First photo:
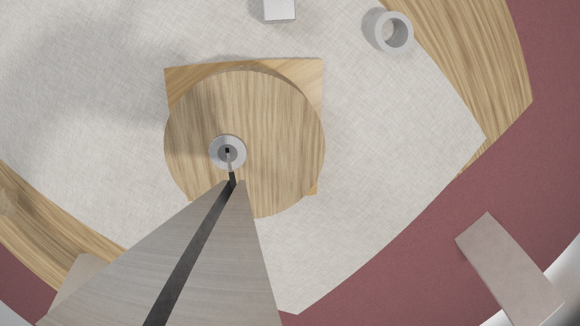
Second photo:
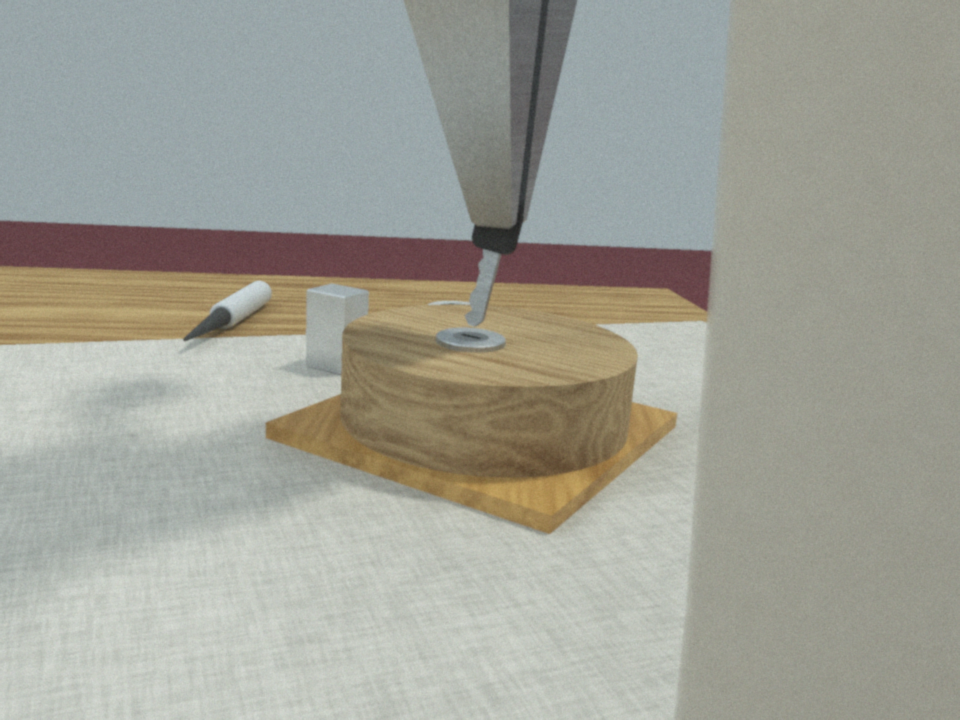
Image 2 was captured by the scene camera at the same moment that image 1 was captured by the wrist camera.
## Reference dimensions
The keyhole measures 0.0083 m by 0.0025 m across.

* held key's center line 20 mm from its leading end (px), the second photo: x=485, y=274
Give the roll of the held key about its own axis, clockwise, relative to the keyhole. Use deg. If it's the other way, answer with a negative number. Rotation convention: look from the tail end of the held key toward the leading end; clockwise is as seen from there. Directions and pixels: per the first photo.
0
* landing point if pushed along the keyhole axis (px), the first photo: x=228, y=153
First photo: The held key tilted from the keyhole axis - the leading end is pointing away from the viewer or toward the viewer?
toward
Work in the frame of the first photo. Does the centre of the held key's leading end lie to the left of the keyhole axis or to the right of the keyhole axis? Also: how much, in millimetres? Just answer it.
0.7 mm right
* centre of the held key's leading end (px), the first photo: x=228, y=155
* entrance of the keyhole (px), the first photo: x=227, y=153
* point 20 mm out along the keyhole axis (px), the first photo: x=223, y=167
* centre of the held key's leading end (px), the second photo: x=472, y=325
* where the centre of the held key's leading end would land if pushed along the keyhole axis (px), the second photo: x=471, y=335
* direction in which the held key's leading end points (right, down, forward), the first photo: [-0.30, -0.53, 0.79]
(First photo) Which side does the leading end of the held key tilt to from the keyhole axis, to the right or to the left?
left
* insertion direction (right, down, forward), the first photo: [-0.11, -0.47, 0.88]
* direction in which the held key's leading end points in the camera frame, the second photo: [-0.25, 0.95, 0.17]
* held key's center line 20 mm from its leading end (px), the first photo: x=230, y=172
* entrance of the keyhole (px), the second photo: x=470, y=336
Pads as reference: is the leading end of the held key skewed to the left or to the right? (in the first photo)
left
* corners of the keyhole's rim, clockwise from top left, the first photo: x=225, y=148, x=228, y=147, x=230, y=158, x=226, y=159
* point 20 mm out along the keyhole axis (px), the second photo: x=474, y=285
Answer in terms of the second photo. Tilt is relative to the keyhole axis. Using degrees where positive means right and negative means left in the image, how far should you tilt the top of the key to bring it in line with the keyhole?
-10°
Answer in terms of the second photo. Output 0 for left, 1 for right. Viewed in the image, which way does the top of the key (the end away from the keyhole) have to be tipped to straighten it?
0
